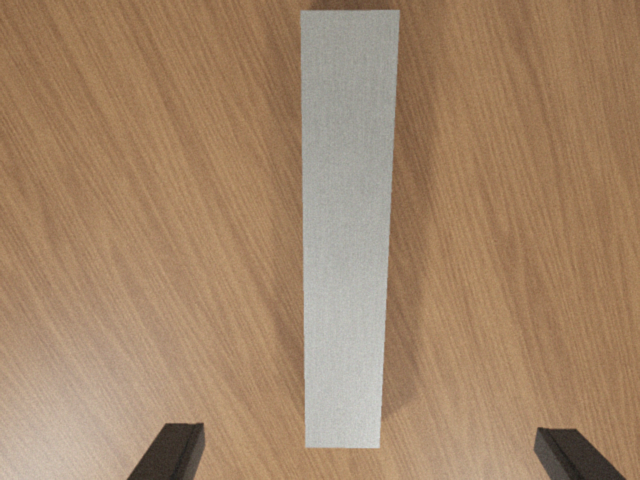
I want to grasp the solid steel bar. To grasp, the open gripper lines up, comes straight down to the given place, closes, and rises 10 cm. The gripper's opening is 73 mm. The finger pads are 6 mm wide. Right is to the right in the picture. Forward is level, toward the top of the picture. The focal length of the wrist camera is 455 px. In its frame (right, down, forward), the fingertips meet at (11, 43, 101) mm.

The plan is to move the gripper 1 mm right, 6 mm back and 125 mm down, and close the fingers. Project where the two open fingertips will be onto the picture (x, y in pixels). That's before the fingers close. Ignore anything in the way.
(273, 264) and (422, 265)

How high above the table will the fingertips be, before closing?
25 mm

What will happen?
The fingers miss it, and close on air.
